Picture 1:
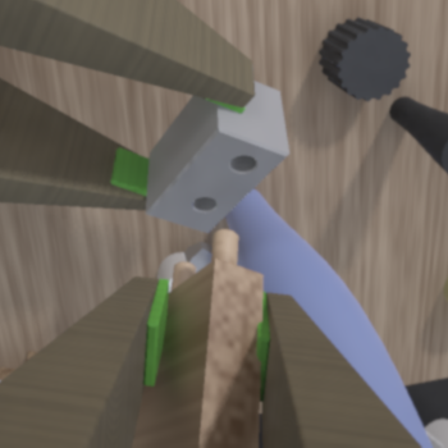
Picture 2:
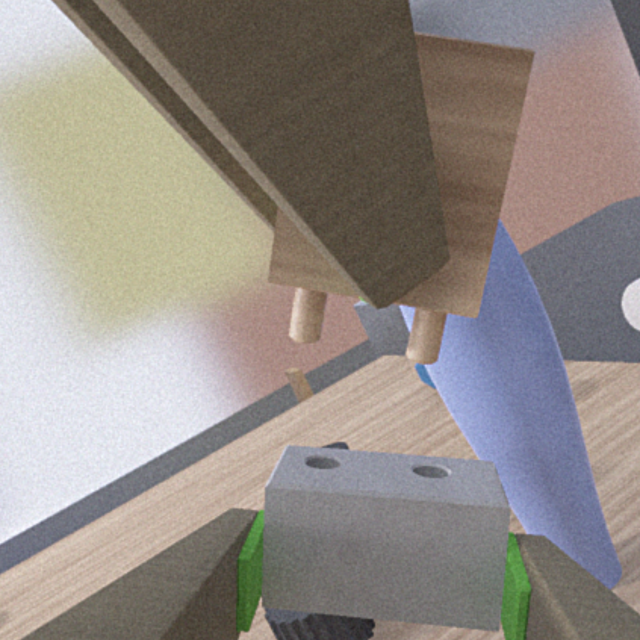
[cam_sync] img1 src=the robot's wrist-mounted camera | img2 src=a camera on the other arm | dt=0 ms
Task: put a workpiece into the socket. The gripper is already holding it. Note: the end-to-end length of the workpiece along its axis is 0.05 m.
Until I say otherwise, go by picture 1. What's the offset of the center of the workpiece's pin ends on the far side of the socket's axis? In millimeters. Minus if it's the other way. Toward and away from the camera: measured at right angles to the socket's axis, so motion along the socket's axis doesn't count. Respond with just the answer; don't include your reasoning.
-7
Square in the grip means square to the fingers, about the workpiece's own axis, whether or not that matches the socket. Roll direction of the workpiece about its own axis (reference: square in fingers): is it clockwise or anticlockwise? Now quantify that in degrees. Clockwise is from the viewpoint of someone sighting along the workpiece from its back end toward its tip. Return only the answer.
26° clockwise
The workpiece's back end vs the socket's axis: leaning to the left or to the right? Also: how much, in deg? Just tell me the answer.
6° left
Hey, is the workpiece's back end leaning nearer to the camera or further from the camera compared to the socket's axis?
further
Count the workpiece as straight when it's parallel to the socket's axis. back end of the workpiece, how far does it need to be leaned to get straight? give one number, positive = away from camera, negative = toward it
-4°
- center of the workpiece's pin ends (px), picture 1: (204, 250)
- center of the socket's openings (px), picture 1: (223, 185)
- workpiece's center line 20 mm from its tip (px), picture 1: (195, 338)
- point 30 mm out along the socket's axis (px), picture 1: (228, 290)
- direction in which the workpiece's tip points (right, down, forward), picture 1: [0.14, -0.76, 0.64]
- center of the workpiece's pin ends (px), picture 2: (362, 350)
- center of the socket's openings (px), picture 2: (376, 465)
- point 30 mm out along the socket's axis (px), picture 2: (385, 308)
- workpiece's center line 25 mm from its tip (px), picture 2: (388, 204)
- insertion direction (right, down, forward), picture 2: [-0.04, 0.98, 0.17]
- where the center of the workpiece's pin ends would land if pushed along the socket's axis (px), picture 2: (355, 480)
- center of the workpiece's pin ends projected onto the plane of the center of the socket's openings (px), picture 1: (203, 170)
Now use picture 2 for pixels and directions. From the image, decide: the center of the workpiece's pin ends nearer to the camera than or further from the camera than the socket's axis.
nearer
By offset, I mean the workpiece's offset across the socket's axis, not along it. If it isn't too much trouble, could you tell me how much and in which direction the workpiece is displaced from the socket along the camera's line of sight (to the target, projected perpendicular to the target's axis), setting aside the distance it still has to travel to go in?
8 mm toward the camera
